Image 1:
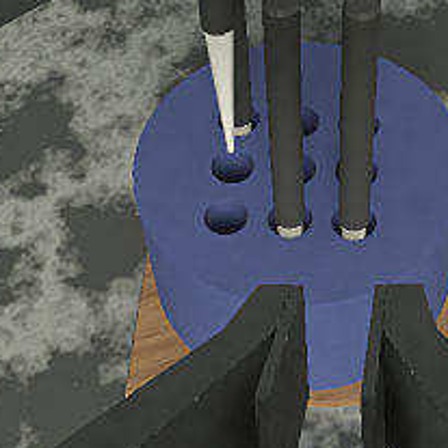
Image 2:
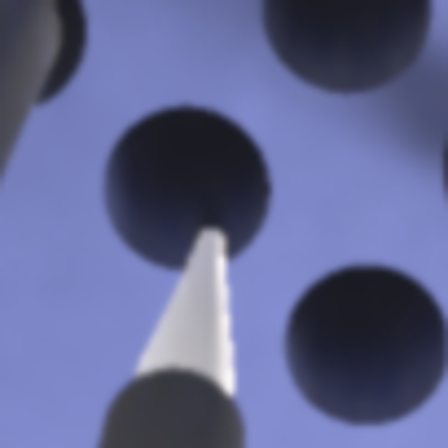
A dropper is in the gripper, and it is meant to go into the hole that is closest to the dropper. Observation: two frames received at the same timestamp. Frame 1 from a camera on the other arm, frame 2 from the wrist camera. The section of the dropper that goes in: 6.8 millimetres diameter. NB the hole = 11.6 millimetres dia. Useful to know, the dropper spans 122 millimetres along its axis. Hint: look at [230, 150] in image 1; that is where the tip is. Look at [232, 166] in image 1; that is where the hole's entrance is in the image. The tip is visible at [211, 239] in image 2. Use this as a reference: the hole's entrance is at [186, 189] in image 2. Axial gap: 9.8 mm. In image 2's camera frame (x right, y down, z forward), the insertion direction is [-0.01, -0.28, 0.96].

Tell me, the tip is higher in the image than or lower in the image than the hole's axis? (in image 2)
lower

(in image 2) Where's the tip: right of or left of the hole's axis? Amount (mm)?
2.1 mm right

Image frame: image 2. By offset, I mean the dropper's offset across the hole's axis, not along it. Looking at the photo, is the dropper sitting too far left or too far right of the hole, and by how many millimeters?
Too far right, 2.1 mm
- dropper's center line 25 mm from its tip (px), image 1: [224, 84]
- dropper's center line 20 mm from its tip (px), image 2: [196, 316]
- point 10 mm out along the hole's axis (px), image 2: [179, 222]
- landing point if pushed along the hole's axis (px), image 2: [217, 206]
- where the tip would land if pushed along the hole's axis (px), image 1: [233, 173]
